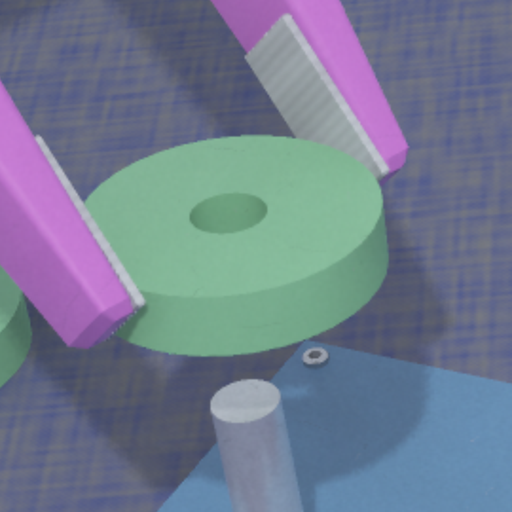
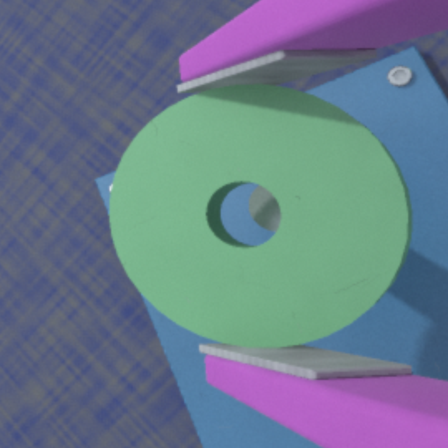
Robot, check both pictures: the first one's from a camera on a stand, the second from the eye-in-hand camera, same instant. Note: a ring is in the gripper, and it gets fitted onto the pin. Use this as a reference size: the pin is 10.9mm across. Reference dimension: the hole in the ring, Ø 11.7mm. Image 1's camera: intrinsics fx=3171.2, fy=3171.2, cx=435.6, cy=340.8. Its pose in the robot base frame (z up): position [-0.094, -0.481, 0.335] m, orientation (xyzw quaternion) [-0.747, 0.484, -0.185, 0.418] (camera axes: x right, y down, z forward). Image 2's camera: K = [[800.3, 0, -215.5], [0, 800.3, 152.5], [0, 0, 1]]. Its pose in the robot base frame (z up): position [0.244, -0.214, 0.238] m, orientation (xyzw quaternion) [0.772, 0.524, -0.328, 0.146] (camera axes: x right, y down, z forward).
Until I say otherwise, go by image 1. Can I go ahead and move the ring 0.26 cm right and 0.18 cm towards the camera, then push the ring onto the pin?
No. That move goes the wrong way. Tilt the ring's rear end 3° left and 2° towards the camera, pivoting on its leading end. Shift the ring 0.26 cm left and 0.18 cm towards the camera. Then guide it straight on.
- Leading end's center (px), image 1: (236,272)
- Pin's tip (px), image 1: (245,400)
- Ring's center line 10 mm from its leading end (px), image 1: (228,215)
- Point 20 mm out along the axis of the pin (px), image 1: (223,295)
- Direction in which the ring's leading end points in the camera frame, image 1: [0.08, 0.83, 0.55]
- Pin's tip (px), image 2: (278,205)
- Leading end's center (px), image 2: (255,214)
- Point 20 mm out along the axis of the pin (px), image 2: (256,198)
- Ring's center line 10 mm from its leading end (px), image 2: (243,214)
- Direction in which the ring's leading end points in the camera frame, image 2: [0.66, 0.05, 0.75]
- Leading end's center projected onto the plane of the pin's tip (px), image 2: (279,221)
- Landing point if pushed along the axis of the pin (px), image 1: (260,390)
